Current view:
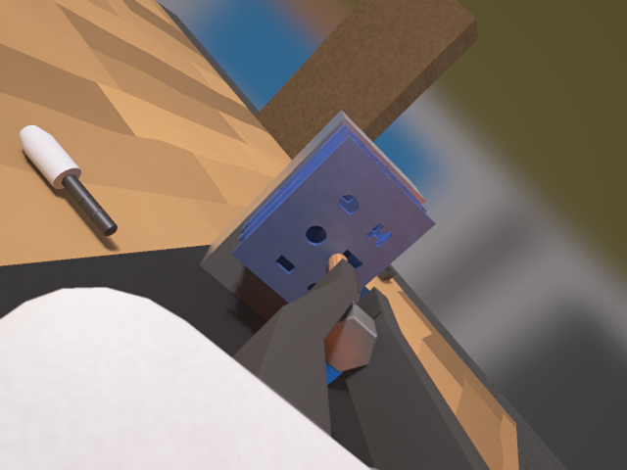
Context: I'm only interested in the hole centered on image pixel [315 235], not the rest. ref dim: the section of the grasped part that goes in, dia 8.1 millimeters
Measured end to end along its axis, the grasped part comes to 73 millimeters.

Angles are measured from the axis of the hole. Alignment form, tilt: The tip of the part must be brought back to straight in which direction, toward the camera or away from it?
The tip must be brought back 5.9° toward the camera.
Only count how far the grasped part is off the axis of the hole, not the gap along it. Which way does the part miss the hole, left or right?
right
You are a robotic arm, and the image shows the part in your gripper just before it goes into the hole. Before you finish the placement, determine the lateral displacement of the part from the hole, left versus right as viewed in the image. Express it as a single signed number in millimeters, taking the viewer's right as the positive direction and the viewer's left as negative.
+9 mm
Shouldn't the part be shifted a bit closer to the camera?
Yes
